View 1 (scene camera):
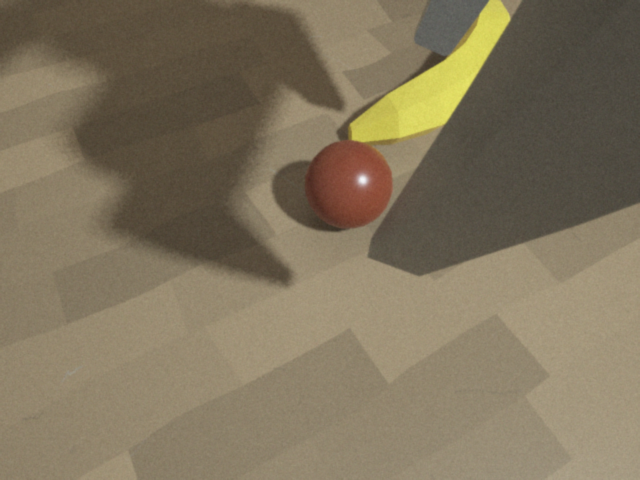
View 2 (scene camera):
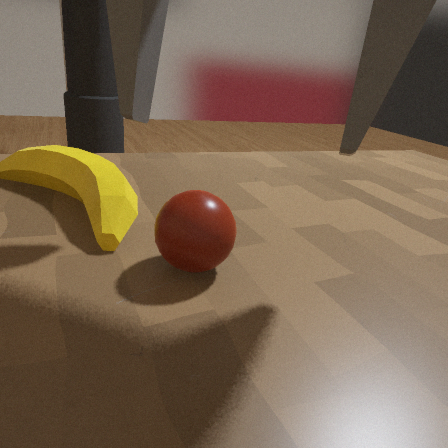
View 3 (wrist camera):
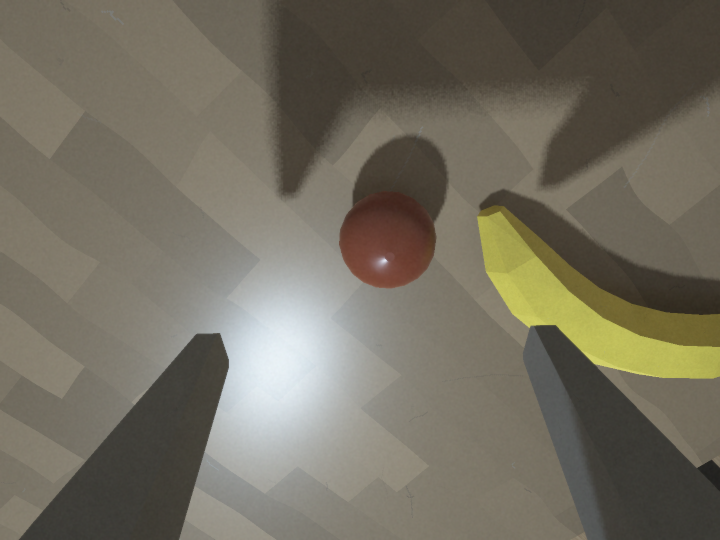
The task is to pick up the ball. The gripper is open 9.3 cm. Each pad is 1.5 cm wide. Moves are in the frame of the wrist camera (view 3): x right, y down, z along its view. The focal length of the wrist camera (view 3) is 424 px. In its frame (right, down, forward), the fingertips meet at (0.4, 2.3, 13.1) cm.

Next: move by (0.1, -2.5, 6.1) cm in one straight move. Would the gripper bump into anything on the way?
Yes.
